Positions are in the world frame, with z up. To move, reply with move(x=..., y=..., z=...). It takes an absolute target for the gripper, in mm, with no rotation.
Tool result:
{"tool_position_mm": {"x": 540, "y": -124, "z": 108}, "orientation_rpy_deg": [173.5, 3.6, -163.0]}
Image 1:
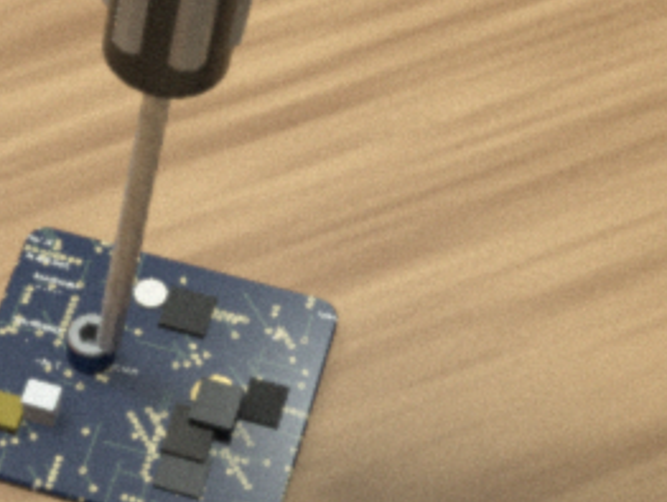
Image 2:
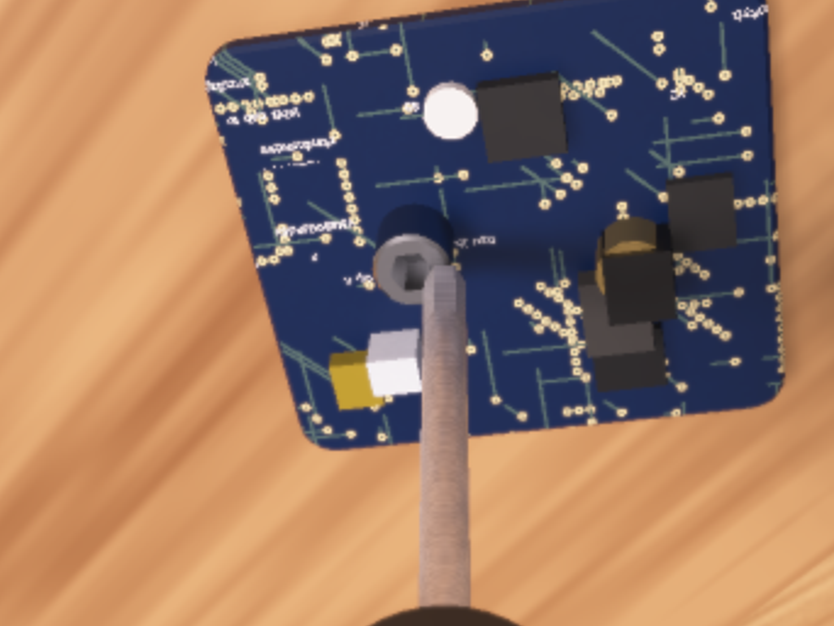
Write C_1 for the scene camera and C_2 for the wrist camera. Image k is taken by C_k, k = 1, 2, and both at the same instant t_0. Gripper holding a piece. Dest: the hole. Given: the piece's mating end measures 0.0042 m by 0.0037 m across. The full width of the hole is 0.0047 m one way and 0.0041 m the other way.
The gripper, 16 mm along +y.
move(x=540, y=-108, z=108)
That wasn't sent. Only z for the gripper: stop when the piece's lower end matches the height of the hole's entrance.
move(x=540, y=-124, z=108)
